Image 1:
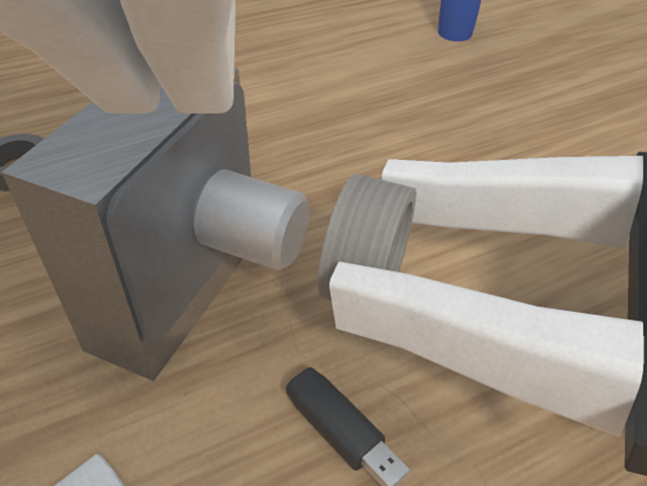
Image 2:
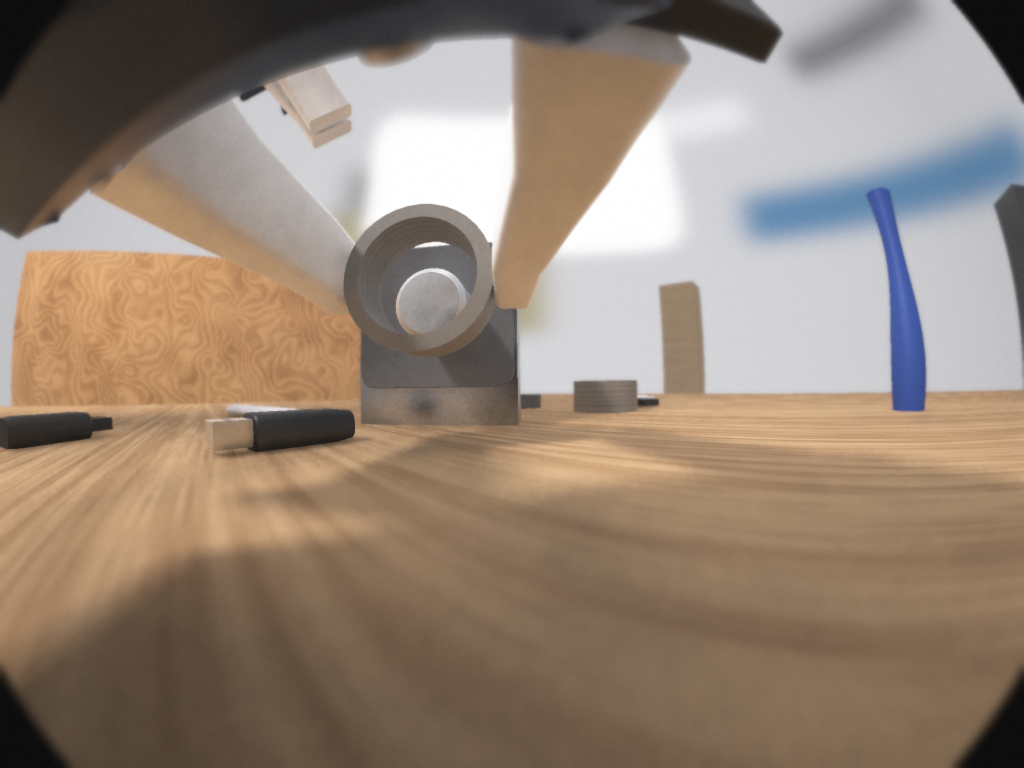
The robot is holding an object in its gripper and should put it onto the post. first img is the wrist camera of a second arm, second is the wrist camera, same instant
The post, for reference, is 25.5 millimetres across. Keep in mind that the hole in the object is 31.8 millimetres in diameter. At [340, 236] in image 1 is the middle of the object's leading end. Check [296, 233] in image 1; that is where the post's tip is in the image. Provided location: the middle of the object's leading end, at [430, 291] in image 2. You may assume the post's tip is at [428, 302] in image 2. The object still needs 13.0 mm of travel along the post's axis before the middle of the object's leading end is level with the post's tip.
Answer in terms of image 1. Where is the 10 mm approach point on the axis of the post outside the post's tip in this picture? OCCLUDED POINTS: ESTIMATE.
[325, 243]

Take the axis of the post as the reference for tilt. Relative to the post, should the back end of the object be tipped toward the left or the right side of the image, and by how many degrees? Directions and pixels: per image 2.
Toward the left side, 3 degrees

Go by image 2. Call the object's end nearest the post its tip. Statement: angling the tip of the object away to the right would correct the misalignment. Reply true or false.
true

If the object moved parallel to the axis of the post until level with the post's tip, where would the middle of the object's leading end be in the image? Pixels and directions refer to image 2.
[441, 300]

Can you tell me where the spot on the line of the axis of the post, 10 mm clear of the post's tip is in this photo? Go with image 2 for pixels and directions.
[419, 295]

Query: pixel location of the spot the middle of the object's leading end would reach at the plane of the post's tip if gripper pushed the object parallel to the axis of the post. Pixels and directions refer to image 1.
[302, 224]

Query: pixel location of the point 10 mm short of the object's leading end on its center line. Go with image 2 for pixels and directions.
[422, 282]

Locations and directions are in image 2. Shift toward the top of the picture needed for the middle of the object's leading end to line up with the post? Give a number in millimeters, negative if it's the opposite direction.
-0.3

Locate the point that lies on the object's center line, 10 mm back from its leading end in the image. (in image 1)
[370, 244]

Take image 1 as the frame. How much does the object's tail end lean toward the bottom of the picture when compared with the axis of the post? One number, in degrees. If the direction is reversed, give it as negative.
-2

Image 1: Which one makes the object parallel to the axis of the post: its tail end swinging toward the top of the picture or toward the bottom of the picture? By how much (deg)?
2° down

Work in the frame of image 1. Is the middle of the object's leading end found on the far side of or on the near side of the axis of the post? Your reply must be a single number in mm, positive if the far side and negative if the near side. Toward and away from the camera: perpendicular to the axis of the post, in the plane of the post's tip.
2.9
